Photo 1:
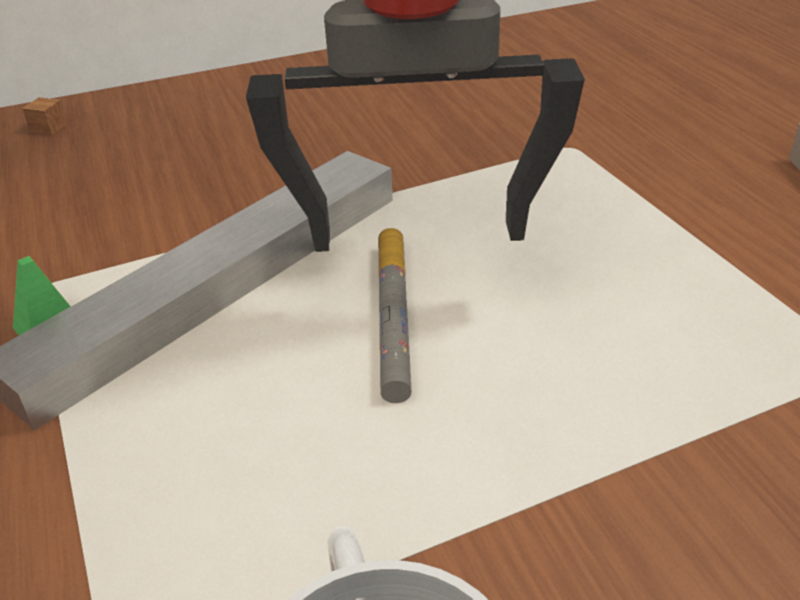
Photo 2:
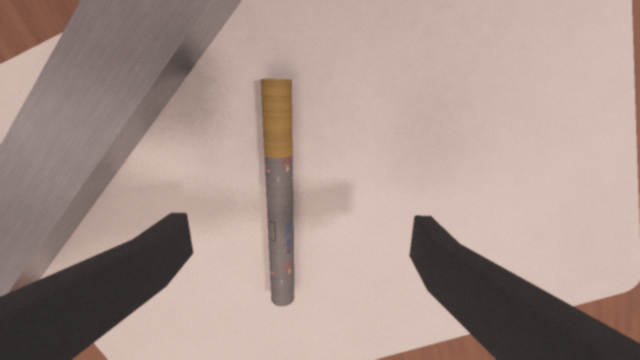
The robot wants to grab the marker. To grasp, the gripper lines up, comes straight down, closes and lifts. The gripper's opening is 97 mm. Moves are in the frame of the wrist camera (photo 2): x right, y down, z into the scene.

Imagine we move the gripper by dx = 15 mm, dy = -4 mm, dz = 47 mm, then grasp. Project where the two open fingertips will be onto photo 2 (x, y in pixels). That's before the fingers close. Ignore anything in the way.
[251, 212] and [410, 214]

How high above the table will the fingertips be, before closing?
7 mm

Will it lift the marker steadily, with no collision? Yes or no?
Yes
